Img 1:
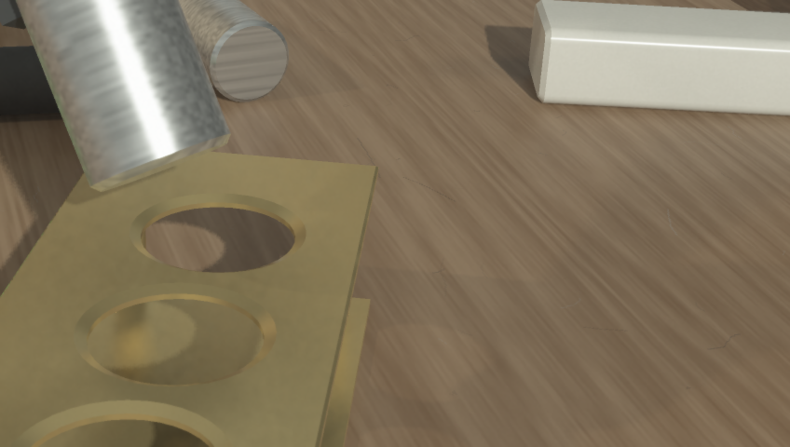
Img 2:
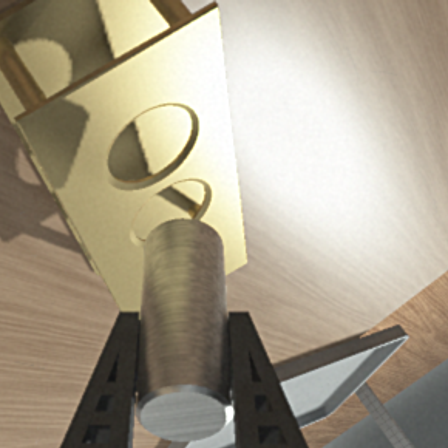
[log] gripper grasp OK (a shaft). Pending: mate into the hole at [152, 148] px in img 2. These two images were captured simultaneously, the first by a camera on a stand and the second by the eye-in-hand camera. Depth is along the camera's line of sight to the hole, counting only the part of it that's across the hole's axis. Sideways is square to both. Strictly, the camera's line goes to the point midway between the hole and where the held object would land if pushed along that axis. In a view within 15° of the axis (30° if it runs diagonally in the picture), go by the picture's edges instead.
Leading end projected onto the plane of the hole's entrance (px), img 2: (150, 197)
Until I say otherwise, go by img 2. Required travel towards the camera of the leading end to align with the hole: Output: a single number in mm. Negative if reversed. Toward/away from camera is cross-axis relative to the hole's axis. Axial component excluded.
15.1
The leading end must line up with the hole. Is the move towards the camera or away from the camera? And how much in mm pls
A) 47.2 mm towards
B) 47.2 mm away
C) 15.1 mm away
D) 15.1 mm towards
D
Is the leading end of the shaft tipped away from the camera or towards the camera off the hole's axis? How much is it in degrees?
Away, 26 deg
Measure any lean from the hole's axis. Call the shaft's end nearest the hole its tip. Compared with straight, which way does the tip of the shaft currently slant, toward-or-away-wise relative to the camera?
Away from the camera
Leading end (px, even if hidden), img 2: (183, 246)
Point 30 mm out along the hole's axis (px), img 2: (221, 246)
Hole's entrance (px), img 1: (218, 230)
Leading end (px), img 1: (163, 167)
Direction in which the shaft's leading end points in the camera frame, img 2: [0.01, -0.78, 0.62]
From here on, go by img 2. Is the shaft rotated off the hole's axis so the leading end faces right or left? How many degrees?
Right, 22 deg
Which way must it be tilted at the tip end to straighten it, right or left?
left
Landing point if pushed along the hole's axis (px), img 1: (165, 282)
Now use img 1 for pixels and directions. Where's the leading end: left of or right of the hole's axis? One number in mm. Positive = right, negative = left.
-7.2
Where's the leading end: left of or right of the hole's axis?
Left
